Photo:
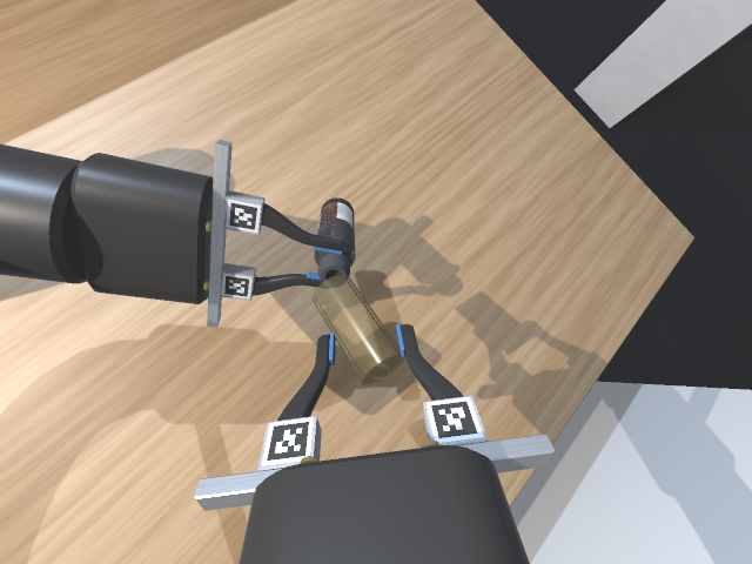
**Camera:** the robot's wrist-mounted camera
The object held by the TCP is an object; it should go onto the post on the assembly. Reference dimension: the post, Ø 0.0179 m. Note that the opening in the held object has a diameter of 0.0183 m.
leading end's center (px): (332, 290)
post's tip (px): (333, 276)
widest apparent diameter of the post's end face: 26 px
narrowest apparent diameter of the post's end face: 22 px
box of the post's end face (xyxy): [320, 265, 346, 287]
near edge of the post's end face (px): (334, 265)
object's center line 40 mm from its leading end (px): (374, 354)
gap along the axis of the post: 17 mm
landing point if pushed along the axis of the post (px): (333, 272)
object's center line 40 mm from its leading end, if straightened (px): (328, 346)
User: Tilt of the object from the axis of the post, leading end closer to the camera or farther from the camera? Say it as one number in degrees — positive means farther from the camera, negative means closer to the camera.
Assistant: -18
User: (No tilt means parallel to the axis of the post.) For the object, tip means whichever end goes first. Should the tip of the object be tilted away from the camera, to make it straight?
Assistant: Yes
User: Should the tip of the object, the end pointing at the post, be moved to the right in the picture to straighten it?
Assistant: Yes
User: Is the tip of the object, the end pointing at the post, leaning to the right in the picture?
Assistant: No
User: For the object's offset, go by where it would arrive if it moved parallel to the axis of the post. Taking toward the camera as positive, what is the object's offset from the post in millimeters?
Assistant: 3 mm
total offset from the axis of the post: 3 mm
